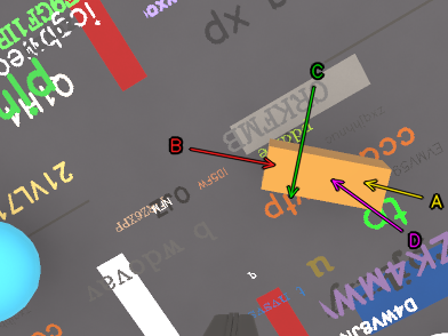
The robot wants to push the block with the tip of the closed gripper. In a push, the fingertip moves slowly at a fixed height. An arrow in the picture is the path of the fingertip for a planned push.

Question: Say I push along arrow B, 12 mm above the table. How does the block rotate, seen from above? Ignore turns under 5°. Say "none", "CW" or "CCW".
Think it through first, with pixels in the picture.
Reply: The push goes from (190, 149) to (273, 164).
In the picture, it goes mostly right.
The center of mass is at (323, 174).
The push's line passes through the center of mass.
Pushing right, through the center of mass, slides it with almost no turn.
Answer: none
